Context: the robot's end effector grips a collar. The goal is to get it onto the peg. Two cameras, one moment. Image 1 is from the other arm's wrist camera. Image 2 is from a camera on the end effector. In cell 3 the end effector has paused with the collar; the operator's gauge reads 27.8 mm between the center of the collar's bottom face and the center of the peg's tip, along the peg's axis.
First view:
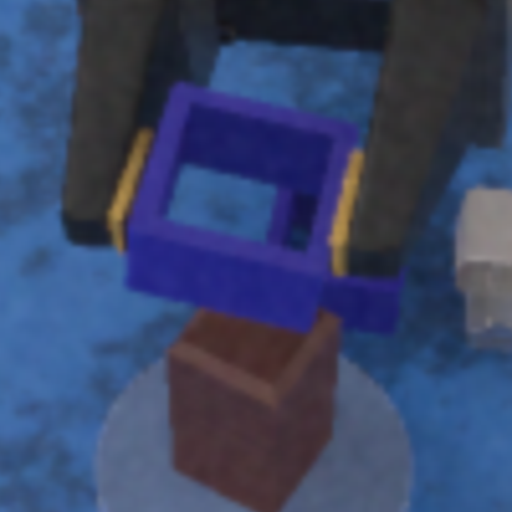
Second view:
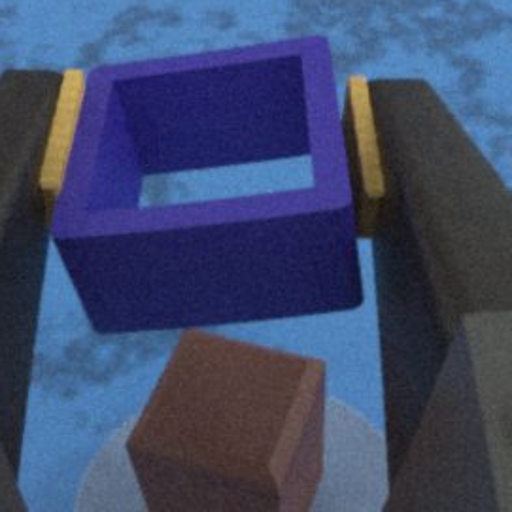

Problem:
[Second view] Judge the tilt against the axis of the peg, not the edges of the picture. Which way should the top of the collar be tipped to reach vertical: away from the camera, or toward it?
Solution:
toward
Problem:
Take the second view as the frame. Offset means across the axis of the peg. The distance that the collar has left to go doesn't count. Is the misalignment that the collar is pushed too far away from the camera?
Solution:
Yes
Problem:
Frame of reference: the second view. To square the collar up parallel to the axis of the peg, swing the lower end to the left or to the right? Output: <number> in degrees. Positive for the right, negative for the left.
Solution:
-6
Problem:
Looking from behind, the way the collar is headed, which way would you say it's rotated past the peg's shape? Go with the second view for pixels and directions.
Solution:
Counterclockwise.
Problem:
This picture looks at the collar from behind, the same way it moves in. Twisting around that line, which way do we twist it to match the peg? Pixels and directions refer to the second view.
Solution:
Clockwise.
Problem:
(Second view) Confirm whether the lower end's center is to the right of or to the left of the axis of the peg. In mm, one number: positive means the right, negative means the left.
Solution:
2.3
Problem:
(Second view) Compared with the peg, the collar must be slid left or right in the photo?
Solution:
Left
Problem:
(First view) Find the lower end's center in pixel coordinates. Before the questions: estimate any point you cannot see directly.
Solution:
[236, 236]
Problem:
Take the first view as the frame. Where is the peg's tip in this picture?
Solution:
[254, 327]
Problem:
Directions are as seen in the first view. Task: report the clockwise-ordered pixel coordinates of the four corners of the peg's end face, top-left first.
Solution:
[237, 270], [325, 313], [272, 386], [182, 340]
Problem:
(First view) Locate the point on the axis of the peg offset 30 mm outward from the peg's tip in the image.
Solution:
[256, 204]
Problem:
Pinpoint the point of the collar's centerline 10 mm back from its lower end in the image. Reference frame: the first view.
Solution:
[244, 194]
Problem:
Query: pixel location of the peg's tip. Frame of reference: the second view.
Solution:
[227, 396]
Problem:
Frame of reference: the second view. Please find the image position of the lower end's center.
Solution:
[227, 229]
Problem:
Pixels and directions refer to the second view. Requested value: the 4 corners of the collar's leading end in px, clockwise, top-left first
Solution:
[120, 161], [342, 133], [365, 310], [91, 336]
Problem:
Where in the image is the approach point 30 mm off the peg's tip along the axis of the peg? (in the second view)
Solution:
[208, 247]
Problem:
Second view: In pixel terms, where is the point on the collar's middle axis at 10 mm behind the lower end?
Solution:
[210, 161]
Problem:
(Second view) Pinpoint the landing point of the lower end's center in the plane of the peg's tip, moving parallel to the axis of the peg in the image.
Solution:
[242, 367]
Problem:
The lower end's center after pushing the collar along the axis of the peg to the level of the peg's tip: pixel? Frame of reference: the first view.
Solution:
[237, 348]
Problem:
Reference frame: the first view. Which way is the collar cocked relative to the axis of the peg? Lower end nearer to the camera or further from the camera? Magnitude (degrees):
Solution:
further, 3 deg
